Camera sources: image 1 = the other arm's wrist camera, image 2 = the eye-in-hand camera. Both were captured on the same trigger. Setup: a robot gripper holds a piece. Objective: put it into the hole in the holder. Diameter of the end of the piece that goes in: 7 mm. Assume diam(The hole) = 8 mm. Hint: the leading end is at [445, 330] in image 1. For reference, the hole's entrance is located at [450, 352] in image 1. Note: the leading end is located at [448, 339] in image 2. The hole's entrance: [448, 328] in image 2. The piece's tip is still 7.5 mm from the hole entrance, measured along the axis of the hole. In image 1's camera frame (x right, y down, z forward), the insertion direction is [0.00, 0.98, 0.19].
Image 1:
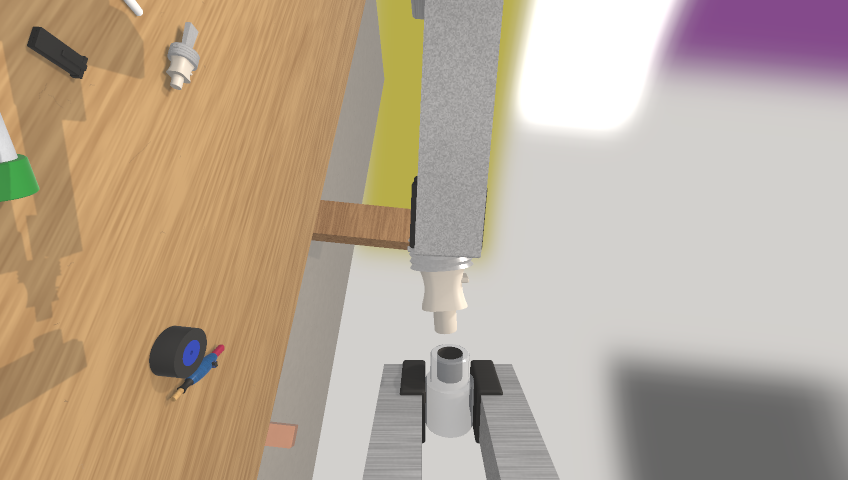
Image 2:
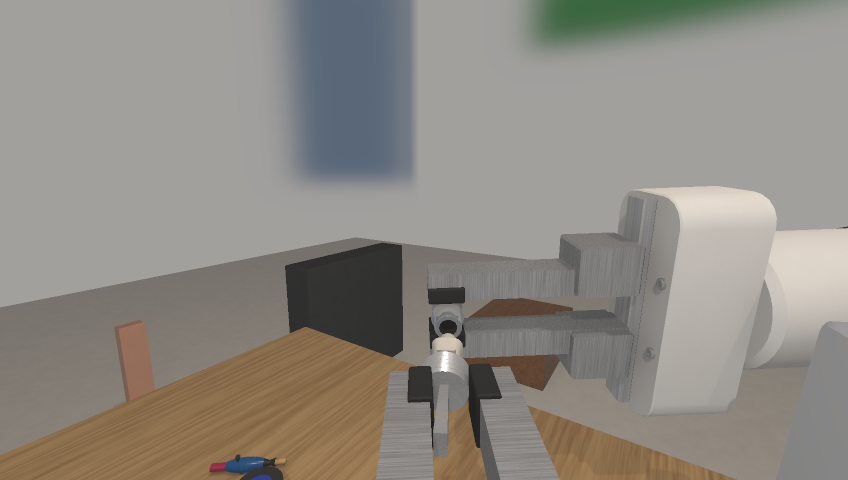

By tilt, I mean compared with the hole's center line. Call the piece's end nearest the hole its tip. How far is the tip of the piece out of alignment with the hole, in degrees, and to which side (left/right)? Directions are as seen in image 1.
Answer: 4 degrees, right
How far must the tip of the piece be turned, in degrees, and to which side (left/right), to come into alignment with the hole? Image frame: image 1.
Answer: 4 degrees, left
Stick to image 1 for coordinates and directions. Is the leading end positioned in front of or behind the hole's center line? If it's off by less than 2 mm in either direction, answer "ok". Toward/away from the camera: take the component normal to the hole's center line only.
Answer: ok
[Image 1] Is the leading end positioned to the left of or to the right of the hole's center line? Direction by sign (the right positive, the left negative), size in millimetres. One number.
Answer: -1.4
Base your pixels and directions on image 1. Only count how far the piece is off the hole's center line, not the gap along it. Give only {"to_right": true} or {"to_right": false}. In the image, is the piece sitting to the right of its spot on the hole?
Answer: {"to_right": false}
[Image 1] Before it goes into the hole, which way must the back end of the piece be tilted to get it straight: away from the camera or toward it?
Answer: The back end must be tilted 4° toward the camera.
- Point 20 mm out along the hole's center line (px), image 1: [450, 291]
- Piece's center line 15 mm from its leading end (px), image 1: [442, 282]
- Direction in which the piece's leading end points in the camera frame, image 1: [0.07, 0.99, 0.11]
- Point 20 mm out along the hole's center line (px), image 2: [449, 354]
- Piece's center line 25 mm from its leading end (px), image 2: [445, 382]
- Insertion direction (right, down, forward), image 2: [0.03, -0.27, 0.96]
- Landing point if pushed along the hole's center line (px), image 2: [447, 330]
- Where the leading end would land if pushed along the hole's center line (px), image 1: [445, 352]
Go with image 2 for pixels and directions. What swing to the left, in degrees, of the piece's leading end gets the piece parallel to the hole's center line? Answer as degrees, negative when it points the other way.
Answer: 5
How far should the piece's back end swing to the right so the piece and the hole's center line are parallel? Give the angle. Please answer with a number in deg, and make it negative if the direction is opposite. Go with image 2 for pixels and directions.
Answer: 5
